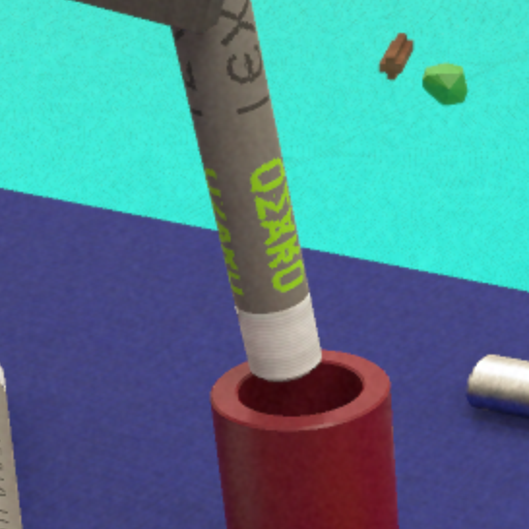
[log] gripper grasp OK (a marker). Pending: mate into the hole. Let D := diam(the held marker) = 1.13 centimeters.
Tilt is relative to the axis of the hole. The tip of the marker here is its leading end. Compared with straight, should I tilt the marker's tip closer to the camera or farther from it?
Closer to the camera.
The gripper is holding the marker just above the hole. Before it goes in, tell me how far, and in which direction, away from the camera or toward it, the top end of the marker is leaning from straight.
4 degrees, toward the camera
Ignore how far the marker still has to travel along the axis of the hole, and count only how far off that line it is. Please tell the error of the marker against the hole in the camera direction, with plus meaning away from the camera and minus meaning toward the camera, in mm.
+3.0 mm
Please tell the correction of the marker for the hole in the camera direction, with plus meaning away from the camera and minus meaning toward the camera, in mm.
-3.0 mm
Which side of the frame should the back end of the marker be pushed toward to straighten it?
Right
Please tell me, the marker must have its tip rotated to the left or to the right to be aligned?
To the left.
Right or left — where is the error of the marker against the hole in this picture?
Left
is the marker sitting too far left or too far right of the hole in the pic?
too far left
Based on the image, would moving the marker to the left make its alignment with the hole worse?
Yes
